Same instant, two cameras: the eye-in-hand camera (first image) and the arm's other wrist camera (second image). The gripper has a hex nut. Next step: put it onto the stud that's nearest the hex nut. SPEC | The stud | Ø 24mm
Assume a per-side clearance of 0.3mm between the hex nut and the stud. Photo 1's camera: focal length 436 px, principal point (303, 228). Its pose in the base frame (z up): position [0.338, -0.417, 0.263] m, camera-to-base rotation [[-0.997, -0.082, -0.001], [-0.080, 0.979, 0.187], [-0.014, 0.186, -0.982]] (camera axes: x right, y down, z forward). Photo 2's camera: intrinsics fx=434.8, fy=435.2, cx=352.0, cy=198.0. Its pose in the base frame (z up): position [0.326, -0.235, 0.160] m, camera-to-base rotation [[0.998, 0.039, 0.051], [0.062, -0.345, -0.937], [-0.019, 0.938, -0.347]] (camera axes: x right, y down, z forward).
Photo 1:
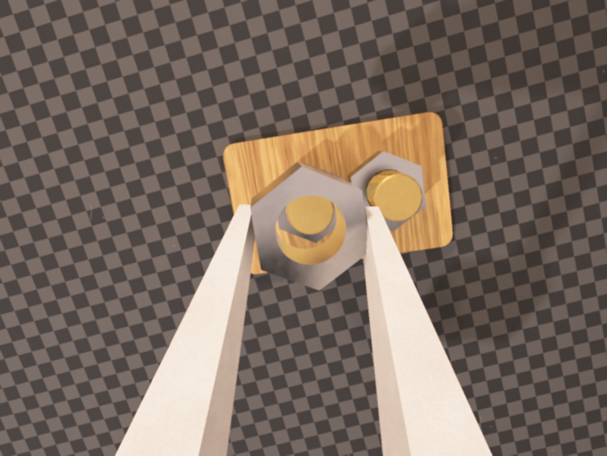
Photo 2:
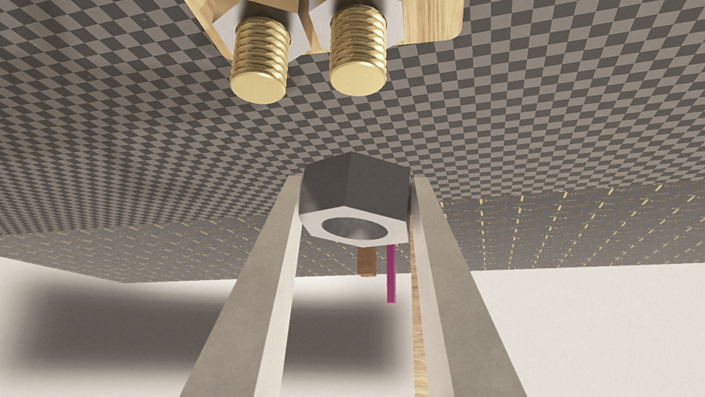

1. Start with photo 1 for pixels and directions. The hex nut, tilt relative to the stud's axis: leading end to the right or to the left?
left

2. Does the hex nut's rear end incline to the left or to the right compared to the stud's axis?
right
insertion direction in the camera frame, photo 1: [0.01, -0.19, 0.98]
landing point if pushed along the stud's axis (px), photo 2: (362, 86)
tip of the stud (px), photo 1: (310, 211)
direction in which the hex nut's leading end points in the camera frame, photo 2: [0.12, -0.92, 0.38]
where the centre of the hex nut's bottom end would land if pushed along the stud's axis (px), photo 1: (306, 204)
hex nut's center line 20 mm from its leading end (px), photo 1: (310, 230)
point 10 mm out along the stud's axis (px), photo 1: (310, 214)

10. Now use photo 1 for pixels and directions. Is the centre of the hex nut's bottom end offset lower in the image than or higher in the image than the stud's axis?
higher

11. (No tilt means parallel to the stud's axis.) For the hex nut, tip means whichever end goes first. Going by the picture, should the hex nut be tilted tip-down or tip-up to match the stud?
tip-down

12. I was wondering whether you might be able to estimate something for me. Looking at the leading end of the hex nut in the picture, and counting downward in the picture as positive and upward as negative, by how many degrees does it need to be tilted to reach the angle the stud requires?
+3°
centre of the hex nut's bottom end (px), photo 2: (360, 179)
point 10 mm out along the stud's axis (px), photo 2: (357, 102)
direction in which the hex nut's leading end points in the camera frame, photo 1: [-0.09, -0.23, 0.97]
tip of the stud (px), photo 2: (357, 81)

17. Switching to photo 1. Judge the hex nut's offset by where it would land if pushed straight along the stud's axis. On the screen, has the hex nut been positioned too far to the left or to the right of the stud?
It has been positioned too far to the left.

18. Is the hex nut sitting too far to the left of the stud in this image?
Yes
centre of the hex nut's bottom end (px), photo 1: (305, 218)
